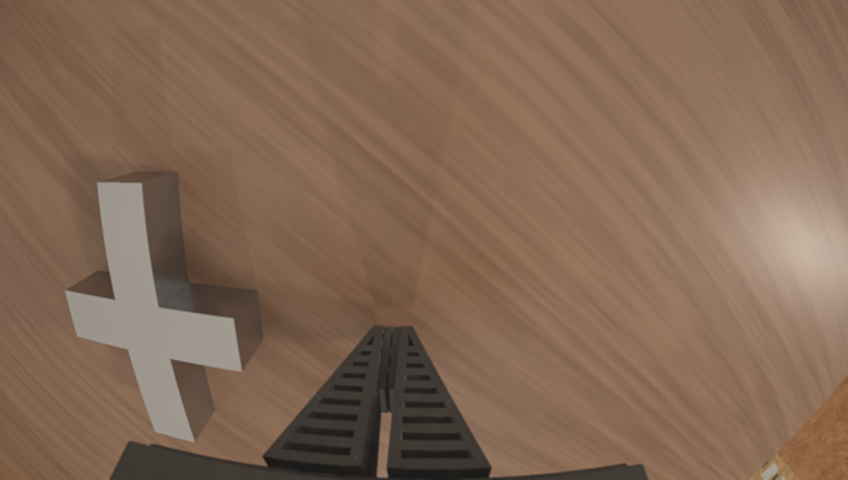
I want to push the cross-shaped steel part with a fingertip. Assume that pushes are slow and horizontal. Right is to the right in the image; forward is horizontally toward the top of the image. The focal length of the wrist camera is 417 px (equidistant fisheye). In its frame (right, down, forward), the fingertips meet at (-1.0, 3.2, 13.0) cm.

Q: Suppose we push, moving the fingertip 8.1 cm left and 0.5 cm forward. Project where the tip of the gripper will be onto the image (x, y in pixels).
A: (170, 314)

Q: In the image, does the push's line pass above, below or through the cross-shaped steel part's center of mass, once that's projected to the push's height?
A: Through it

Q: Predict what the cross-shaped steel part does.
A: It slides along with almost no turn.
